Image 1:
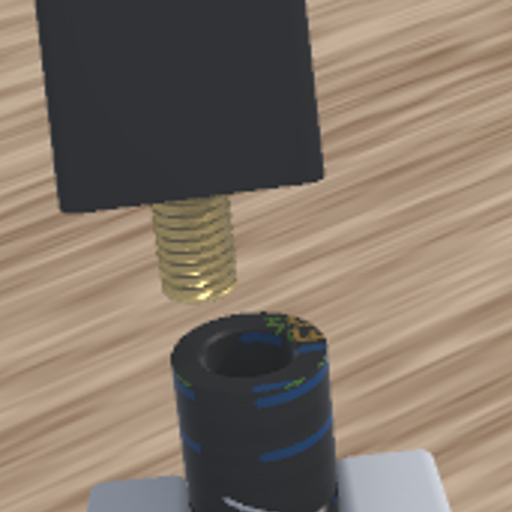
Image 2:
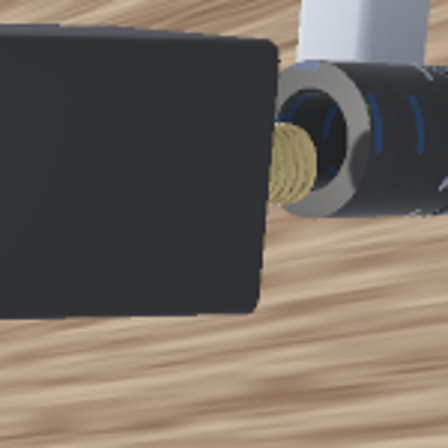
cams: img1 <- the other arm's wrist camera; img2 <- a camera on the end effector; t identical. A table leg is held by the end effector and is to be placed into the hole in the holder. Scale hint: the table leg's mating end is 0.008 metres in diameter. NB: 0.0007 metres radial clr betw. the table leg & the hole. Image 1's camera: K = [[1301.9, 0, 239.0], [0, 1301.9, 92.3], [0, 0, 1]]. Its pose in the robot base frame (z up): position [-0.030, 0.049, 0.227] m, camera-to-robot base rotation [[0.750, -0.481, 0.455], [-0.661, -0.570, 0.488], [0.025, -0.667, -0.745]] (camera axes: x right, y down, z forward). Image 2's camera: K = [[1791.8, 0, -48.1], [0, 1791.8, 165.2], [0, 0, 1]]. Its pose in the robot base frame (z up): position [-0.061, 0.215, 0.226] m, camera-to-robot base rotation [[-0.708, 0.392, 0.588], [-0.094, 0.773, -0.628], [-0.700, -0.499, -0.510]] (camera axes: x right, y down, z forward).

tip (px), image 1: (199, 286)
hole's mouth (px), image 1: (248, 350)
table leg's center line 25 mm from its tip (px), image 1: (173, 49)
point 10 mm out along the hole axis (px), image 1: (239, 261)
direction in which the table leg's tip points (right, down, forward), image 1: [0.09, 0.94, 0.32]
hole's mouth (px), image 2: (309, 139)
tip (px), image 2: (289, 163)
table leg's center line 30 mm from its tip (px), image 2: (43, 163)
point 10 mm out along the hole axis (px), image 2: (237, 138)
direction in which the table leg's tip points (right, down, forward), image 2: [0.82, 0.00, 0.58]
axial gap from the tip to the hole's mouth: 7 mm
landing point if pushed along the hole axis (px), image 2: (338, 164)
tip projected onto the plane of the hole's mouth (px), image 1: (206, 346)
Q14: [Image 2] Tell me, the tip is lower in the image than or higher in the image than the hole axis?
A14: lower
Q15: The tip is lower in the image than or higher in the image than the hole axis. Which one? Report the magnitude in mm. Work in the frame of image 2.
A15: lower, 2 mm
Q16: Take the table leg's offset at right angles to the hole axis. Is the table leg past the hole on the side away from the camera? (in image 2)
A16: No
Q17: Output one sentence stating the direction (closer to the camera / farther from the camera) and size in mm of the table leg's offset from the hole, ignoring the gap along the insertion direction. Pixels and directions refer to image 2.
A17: The table leg is 4 mm closer to the camera.
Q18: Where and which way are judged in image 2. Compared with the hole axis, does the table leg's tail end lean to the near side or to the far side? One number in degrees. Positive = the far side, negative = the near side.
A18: 0
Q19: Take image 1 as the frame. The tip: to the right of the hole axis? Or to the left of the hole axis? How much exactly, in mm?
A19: left, 4 mm
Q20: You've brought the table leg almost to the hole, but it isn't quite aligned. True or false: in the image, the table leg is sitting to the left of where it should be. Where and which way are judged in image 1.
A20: True
